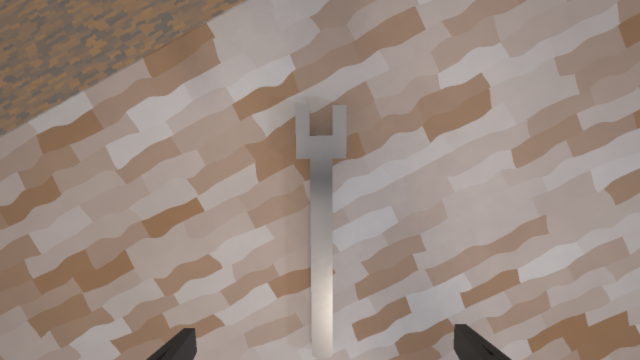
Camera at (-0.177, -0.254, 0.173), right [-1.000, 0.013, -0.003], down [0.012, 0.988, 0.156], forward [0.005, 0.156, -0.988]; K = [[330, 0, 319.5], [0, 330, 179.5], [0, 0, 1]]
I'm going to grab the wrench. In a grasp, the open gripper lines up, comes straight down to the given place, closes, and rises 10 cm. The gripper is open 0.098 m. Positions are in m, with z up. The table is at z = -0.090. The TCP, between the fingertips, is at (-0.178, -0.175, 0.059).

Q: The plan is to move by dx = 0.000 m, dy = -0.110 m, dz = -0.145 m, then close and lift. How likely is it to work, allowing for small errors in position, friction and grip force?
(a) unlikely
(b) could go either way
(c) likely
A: a

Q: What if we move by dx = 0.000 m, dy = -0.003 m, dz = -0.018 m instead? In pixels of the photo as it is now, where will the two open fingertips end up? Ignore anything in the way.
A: (211, 306) and (437, 303)

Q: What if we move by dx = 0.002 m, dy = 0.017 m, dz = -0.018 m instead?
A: (208, 348) and (431, 345)

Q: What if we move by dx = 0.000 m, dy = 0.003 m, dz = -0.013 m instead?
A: (208, 325) and (440, 322)

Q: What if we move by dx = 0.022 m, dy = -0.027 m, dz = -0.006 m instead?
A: (138, 268) and (392, 264)
